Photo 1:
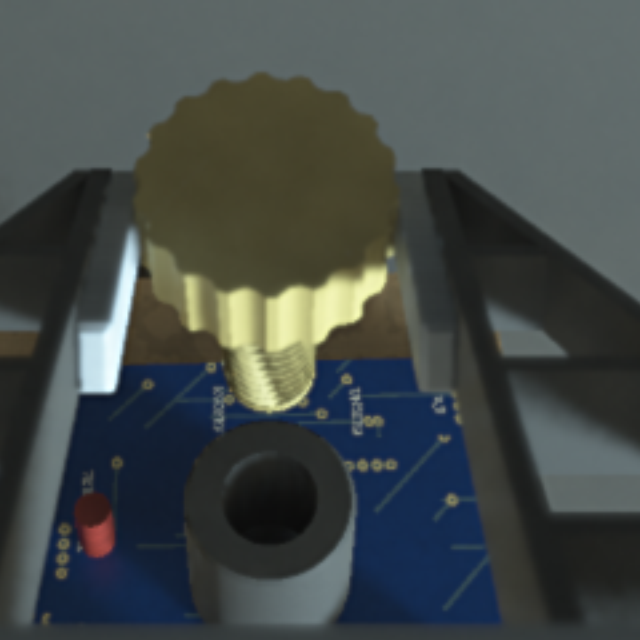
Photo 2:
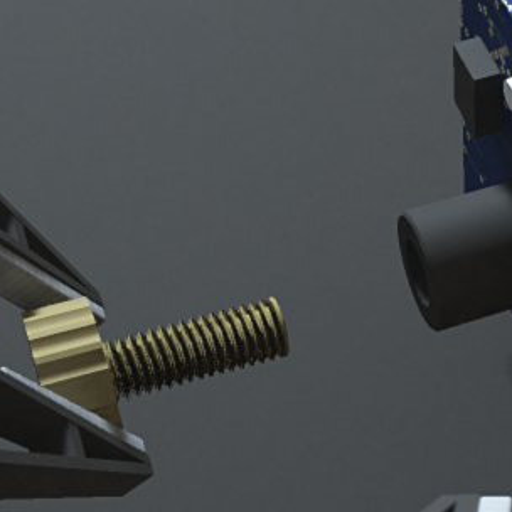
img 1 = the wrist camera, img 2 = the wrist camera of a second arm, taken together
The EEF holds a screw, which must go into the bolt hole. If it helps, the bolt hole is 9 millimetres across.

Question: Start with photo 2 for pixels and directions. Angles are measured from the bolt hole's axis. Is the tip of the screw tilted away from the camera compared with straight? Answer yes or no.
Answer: yes
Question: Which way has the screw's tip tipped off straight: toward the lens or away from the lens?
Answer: Away from the lens, by 3°.
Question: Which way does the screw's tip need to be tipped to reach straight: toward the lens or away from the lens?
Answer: Toward the lens, by 3°.
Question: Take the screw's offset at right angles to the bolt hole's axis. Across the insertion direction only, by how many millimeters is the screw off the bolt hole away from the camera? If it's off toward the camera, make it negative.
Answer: +2 mm
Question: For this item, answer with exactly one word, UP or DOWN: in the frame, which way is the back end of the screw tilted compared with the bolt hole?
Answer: UP
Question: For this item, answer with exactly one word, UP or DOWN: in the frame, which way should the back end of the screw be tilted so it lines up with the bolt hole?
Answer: DOWN
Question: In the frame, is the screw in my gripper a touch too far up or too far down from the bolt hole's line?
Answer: down
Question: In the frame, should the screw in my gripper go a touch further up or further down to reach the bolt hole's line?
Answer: up
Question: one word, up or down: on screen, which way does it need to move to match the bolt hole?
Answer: up
